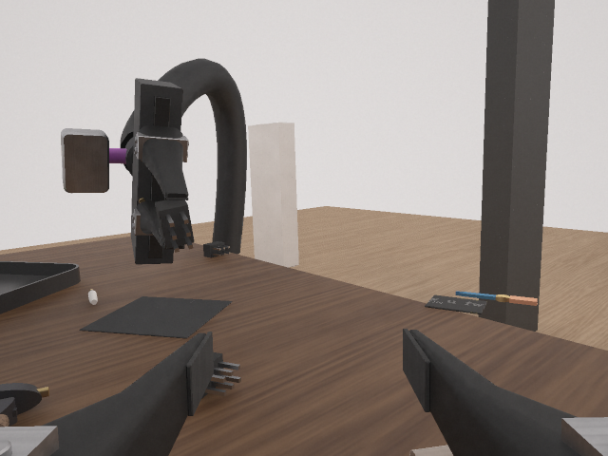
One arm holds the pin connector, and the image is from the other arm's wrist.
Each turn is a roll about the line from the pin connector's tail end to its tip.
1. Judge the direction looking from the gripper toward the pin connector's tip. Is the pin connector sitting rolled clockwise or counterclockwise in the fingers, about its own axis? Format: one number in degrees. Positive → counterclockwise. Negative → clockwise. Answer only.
-13
